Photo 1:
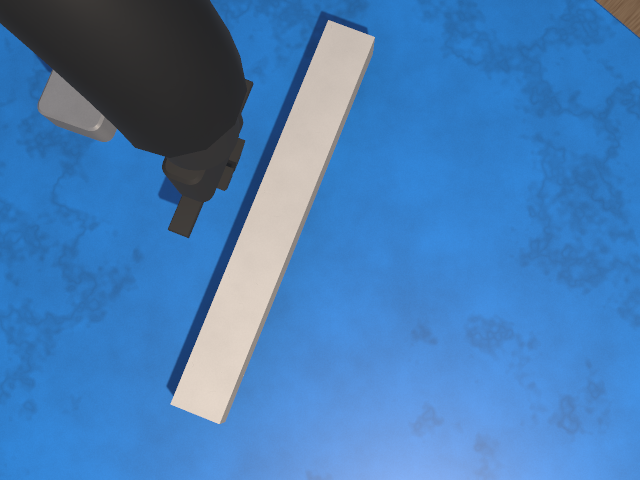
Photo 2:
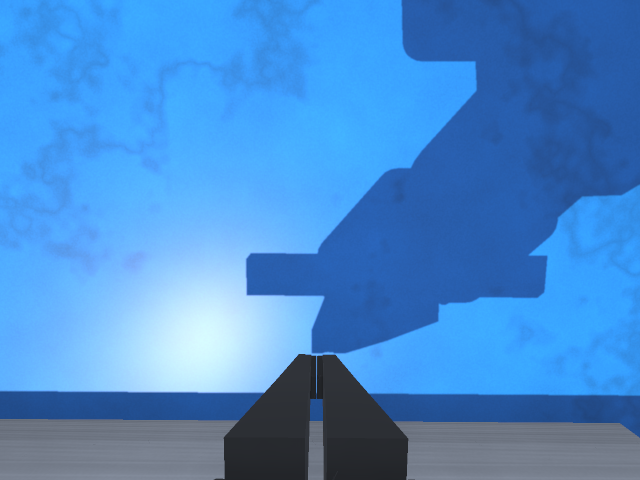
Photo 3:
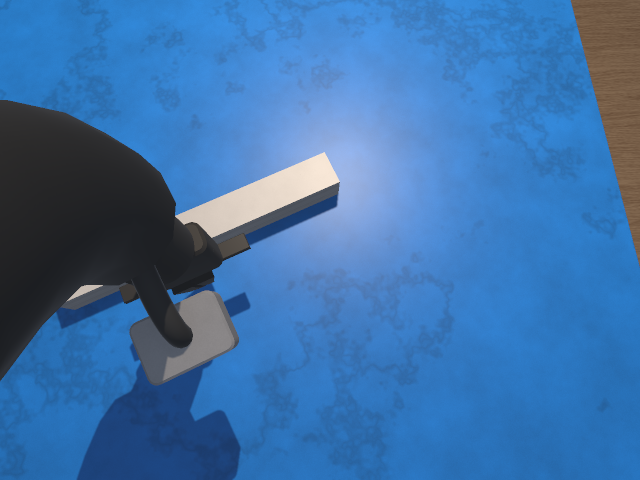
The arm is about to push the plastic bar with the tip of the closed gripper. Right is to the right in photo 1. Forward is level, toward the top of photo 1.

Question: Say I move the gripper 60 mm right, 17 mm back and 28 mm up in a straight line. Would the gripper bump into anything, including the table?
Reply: Yes.
